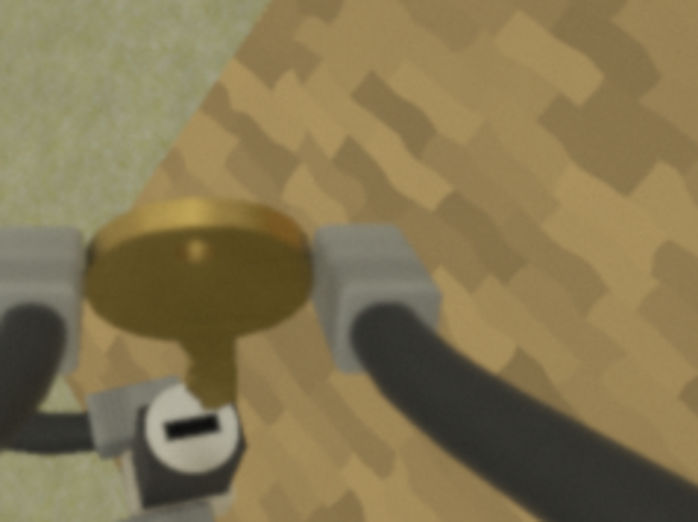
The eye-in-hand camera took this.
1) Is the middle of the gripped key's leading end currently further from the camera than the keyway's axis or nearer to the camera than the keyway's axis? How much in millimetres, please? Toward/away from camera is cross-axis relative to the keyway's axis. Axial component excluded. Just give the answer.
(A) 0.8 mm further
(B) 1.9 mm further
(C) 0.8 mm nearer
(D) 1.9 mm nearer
A

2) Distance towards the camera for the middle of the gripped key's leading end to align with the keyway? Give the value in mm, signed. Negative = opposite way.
0.8

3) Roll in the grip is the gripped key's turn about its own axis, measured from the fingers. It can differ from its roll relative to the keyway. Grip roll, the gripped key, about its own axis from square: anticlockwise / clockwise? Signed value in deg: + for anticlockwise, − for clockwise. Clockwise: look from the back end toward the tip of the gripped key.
0

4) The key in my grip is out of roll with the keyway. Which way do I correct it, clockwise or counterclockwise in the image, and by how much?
Counterclockwise, by 11°.

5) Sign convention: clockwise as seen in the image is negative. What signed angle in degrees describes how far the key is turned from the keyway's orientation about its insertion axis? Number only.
-11

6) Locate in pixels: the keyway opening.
(192, 427)

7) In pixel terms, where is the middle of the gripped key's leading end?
(210, 402)

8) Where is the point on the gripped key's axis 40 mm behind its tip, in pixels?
(195, 251)

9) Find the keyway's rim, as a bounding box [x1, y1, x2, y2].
[161, 412, 222, 442]

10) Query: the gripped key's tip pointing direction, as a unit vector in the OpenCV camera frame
[0.11, 0.53, 0.84]

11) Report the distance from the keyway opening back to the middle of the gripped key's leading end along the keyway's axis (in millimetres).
9.4 mm

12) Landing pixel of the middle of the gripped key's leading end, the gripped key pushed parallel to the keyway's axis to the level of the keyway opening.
(203, 425)

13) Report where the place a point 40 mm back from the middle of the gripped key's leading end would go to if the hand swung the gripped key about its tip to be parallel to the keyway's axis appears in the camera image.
(251, 265)

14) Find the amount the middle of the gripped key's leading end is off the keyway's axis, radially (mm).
1.8 mm
